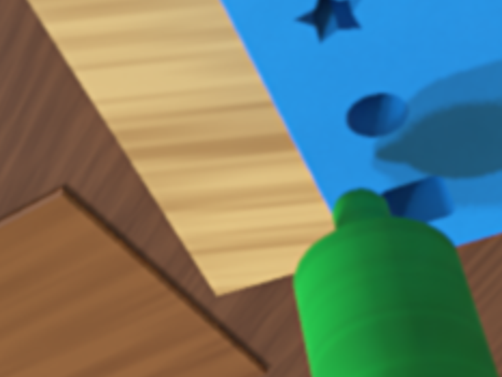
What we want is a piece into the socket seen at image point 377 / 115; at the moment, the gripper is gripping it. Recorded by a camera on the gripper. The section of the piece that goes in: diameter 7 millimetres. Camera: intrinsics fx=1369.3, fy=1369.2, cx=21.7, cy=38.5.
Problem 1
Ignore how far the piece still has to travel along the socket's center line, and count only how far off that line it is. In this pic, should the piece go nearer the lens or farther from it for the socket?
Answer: Nearer
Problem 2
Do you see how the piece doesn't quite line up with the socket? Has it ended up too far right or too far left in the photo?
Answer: It's ended up too far left.
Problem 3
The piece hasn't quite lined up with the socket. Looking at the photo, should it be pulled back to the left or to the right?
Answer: It should be pulled back to the right.
